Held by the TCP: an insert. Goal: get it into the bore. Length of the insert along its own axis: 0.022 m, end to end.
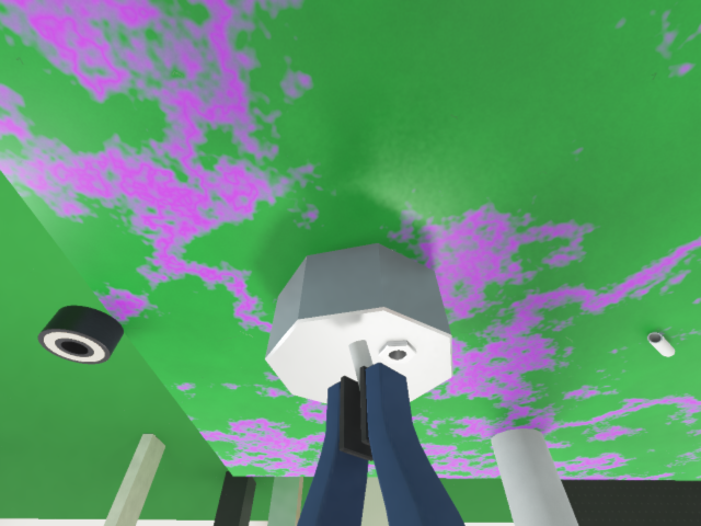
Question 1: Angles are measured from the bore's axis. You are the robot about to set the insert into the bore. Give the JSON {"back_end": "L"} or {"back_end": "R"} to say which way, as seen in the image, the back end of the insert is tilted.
{"back_end": "R"}
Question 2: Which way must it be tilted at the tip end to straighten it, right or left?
right
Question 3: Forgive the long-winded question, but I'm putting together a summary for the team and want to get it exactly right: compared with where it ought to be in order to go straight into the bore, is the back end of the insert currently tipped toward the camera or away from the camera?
Away
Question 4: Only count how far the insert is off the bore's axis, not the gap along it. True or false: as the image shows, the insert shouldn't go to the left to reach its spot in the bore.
True
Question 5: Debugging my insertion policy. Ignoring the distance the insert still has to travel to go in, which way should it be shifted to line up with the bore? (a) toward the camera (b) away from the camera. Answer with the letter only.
b
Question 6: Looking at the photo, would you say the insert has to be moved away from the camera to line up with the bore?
Yes
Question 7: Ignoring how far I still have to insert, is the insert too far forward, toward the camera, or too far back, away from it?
It's too far forward.
